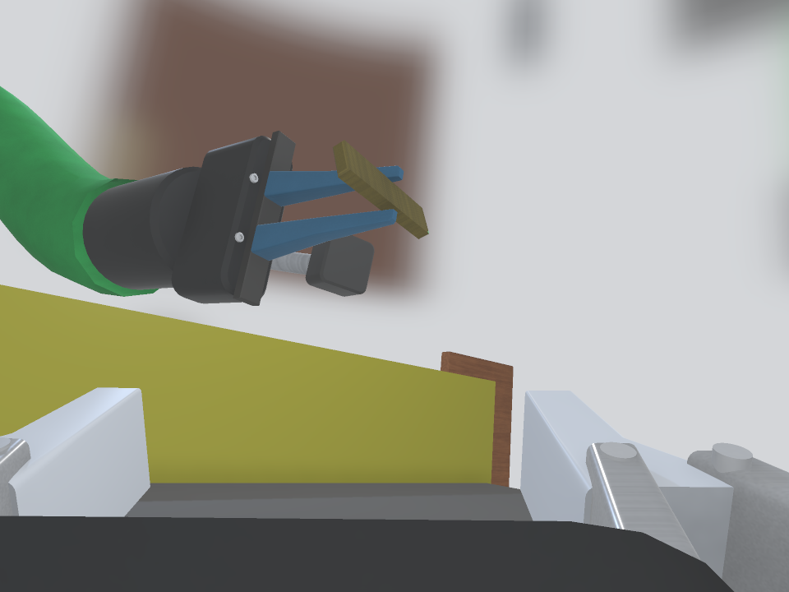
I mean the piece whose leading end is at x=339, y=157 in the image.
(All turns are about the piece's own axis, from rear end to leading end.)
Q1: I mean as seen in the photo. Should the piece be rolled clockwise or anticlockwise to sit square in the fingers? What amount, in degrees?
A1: 22 degrees clockwise

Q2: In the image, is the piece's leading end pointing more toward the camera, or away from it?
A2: toward

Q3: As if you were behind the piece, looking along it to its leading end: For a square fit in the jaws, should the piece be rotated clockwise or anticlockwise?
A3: anticlockwise
